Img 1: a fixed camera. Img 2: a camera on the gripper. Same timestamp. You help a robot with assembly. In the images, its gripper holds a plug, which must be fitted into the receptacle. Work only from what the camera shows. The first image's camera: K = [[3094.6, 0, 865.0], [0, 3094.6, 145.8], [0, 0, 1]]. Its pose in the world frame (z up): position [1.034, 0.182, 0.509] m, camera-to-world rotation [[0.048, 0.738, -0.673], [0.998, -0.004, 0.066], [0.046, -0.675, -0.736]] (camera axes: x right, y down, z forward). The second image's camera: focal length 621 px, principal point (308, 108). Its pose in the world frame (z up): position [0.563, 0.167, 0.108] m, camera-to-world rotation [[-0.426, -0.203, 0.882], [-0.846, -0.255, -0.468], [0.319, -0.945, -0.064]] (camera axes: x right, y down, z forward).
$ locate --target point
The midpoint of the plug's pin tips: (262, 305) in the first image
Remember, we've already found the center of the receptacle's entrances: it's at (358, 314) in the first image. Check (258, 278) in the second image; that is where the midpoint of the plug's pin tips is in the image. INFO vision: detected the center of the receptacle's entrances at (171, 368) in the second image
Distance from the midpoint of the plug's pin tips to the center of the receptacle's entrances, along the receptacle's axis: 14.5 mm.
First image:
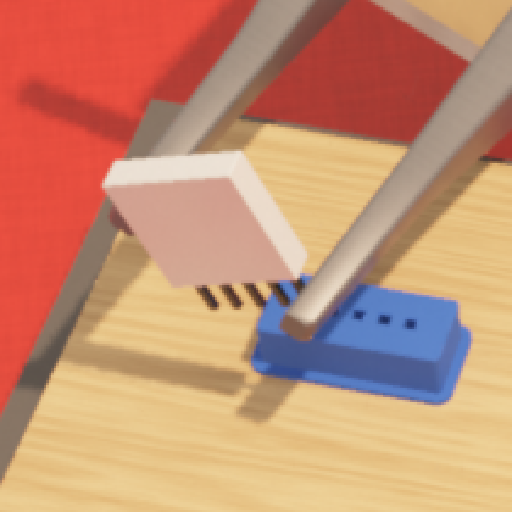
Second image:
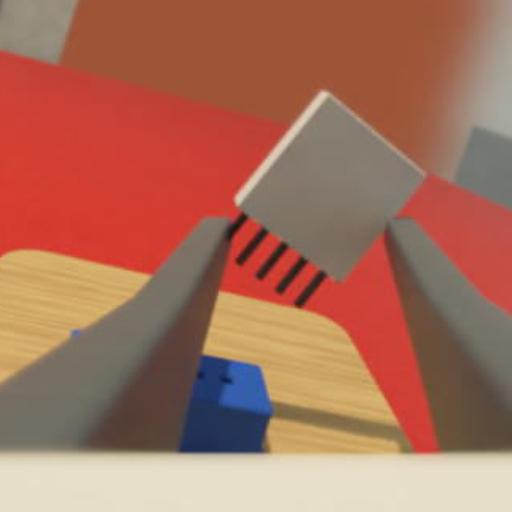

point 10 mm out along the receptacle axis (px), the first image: (354, 280)
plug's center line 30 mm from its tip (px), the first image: (188, 194)
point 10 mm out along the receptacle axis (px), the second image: (188, 315)
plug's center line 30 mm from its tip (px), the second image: (353, 159)
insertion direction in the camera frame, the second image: [-0.32, 0.95, 0.06]
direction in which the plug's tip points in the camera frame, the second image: [-0.63, 0.78, -0.03]
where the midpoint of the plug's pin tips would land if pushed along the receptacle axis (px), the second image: (235, 345)
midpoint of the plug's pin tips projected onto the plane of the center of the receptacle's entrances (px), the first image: (270, 354)

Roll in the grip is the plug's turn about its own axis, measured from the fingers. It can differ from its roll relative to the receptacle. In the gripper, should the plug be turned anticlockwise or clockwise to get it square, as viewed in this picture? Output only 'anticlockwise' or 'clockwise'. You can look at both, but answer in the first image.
clockwise

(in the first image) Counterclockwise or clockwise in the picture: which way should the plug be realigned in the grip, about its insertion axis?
clockwise

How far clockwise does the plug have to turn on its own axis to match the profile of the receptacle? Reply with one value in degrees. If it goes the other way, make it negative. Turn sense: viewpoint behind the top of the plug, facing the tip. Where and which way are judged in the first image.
-1

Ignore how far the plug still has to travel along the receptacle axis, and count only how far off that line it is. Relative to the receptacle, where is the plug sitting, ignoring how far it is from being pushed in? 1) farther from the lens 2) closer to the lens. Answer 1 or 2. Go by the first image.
2

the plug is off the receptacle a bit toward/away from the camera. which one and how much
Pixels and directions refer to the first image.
toward, 7 mm

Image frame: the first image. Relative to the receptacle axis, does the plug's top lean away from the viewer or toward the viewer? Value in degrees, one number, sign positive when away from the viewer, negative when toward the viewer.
9

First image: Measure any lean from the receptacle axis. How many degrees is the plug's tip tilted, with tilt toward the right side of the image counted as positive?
19°

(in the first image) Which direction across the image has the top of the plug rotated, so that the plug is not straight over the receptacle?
Left

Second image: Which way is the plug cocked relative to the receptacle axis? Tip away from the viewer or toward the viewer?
toward
